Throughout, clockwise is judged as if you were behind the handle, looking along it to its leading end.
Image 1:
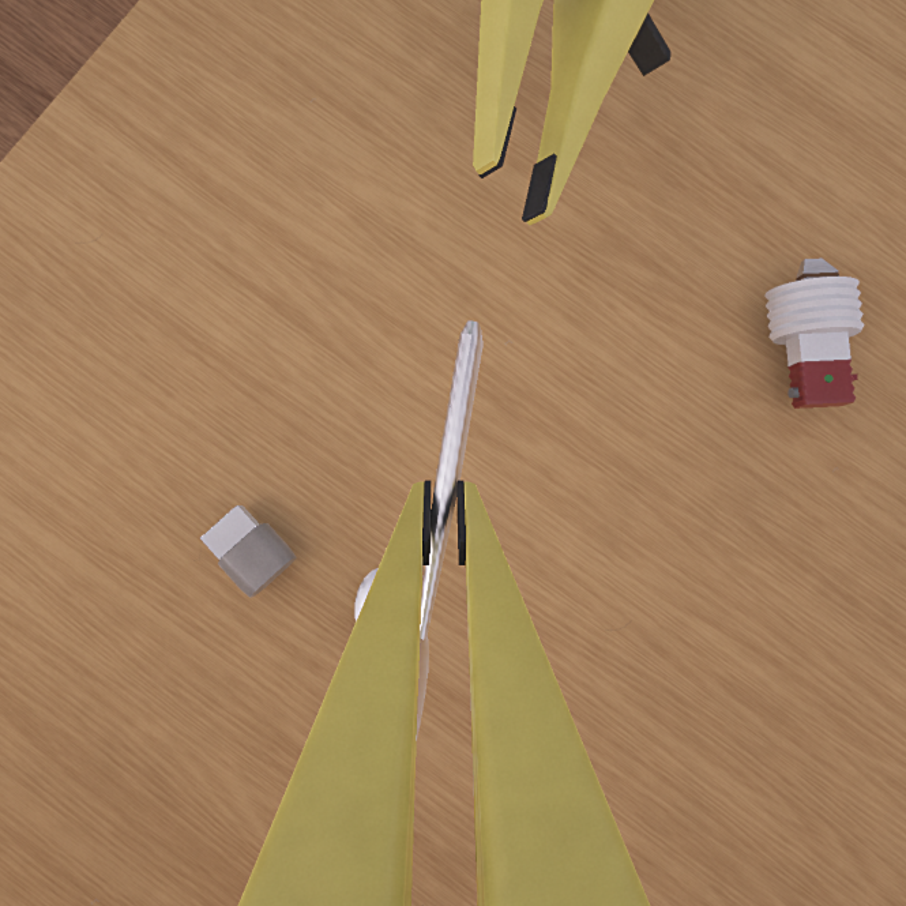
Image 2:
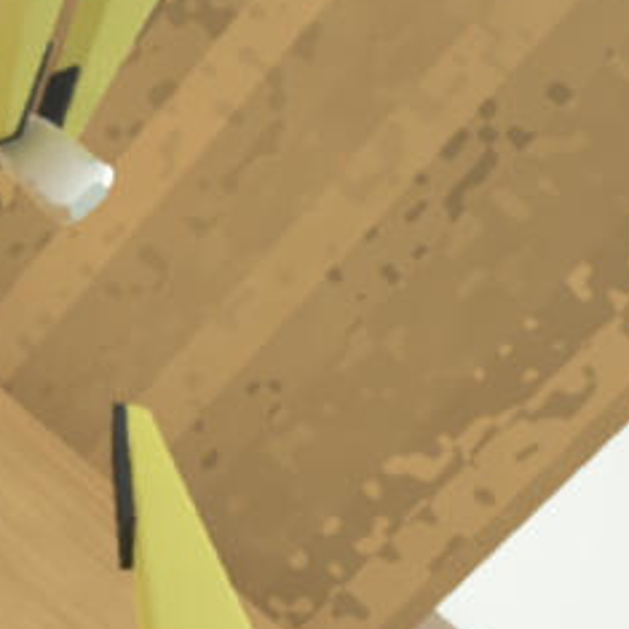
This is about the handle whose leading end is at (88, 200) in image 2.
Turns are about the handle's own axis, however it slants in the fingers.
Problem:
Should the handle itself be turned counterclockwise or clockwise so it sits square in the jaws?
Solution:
Clockwise
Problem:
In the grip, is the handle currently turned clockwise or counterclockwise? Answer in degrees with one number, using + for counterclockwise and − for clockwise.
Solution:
10
